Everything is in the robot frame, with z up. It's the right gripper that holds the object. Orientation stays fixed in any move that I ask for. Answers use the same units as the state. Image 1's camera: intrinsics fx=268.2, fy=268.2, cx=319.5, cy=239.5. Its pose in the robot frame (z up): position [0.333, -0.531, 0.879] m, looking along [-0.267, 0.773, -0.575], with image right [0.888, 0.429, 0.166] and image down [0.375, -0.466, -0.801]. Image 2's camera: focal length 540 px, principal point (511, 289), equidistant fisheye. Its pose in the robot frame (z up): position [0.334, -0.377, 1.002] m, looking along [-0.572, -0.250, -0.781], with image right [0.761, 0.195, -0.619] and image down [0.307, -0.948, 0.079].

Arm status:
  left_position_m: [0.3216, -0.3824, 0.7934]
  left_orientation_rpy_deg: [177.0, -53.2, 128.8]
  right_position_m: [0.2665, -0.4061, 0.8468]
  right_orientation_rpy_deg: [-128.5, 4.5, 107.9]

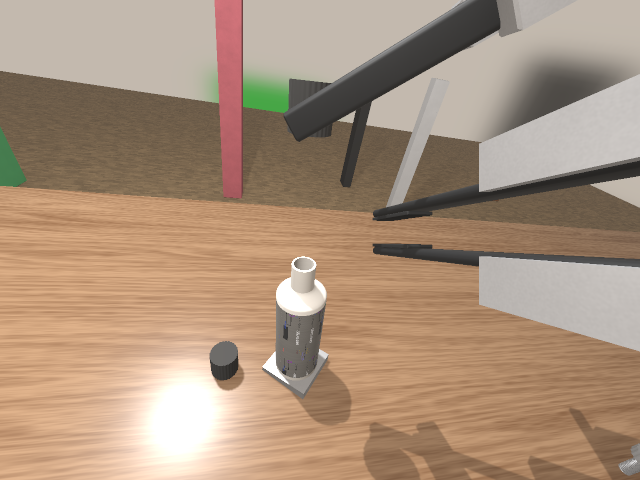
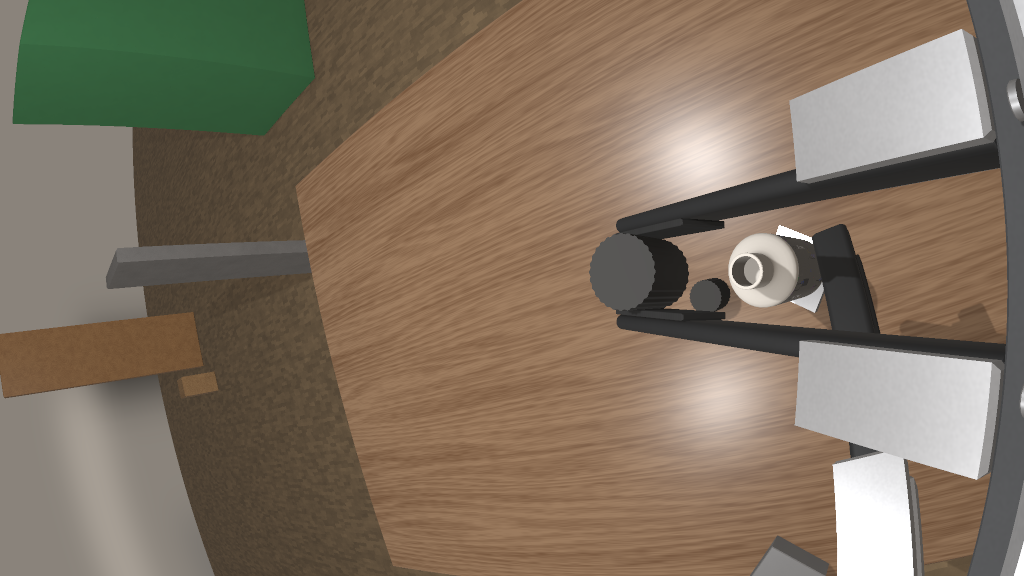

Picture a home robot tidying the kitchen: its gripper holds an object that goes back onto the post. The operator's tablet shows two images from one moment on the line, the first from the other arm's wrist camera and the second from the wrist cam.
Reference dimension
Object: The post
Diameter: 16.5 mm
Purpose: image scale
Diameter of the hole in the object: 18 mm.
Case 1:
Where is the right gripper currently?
[0.2665, -0.4061, 0.8468]

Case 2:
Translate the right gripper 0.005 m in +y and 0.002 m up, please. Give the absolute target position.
[0.2665, -0.4011, 0.8488]

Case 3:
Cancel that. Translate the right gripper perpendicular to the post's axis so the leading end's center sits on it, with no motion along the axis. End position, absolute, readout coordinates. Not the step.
[0.2690, -0.4060, 0.8470]
